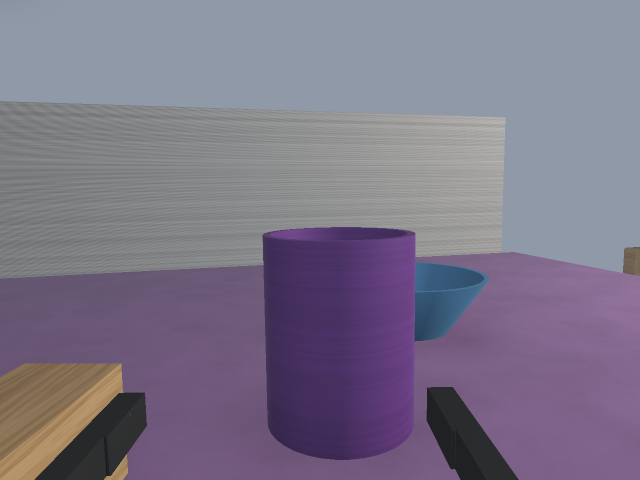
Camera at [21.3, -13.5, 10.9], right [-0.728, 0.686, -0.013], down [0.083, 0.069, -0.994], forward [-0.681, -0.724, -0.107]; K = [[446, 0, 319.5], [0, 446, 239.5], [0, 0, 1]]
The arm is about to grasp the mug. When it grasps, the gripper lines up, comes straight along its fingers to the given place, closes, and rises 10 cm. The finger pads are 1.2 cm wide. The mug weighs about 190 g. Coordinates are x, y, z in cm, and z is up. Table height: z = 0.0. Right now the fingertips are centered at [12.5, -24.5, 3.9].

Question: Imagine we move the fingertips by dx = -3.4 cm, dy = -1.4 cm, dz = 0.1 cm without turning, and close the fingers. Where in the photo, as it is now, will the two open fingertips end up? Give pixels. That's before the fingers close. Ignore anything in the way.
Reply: [214, 365] and [443, 361]

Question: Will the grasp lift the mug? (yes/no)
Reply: no

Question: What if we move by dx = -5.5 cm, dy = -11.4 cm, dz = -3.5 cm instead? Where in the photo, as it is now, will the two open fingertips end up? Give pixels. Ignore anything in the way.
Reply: [164, 367] and [315, 365]

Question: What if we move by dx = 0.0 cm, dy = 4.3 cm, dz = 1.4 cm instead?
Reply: [212, 416] and [572, 410]

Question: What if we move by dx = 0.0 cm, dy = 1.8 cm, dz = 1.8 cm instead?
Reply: [168, 372] and [480, 366]

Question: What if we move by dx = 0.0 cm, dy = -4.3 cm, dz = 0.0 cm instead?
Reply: [102, 371] and [333, 367]
